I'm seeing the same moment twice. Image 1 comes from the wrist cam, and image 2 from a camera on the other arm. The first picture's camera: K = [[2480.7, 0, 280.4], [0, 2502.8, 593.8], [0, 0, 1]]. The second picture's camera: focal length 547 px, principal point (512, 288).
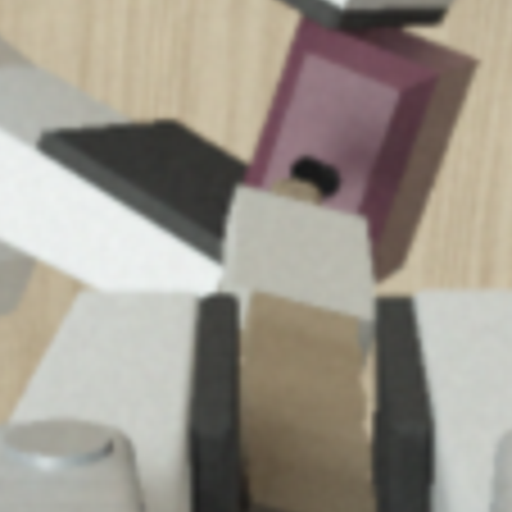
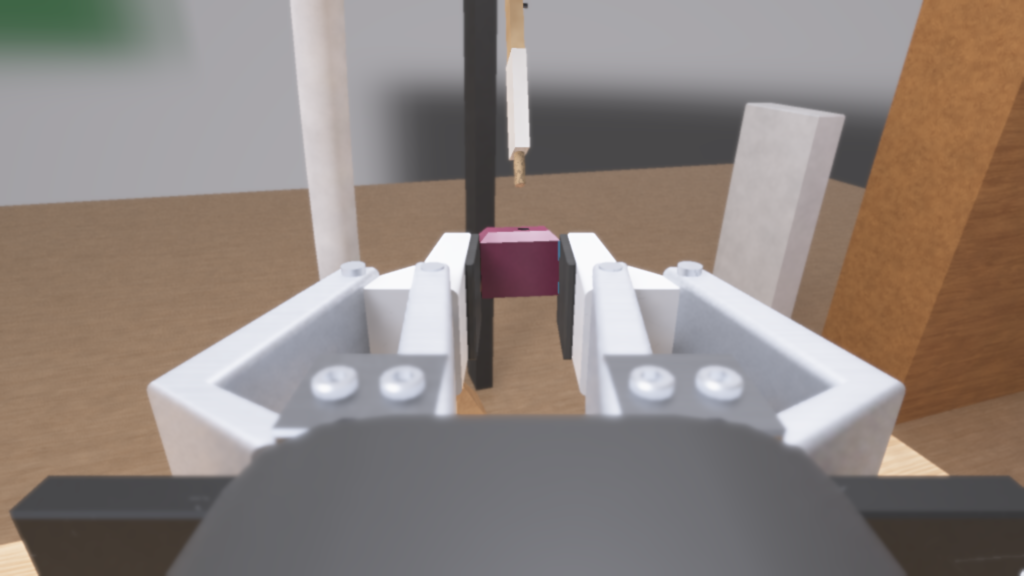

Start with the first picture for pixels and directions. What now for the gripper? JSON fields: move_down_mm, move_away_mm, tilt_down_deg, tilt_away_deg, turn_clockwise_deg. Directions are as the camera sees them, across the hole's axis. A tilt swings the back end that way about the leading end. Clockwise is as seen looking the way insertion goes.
{"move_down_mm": -0.7, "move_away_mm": 1.5, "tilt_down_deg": -14, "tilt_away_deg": 14, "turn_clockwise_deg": 4}
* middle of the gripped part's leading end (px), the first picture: (294, 195)
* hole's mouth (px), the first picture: (315, 177)
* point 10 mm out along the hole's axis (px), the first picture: (277, 193)
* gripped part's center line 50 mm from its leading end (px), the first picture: (301, 419)
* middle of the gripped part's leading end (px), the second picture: (520, 185)
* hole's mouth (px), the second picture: (523, 229)
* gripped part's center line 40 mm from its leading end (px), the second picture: (514, 32)
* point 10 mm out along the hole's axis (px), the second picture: (523, 188)
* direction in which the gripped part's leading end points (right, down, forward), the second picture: [0.03, 1.00, -0.09]
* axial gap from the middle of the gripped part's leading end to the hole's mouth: 10.7 mm
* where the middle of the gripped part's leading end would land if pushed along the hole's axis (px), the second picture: (520, 228)
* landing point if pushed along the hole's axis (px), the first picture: (334, 178)
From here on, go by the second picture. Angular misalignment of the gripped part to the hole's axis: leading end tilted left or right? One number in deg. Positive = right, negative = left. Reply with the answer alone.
1
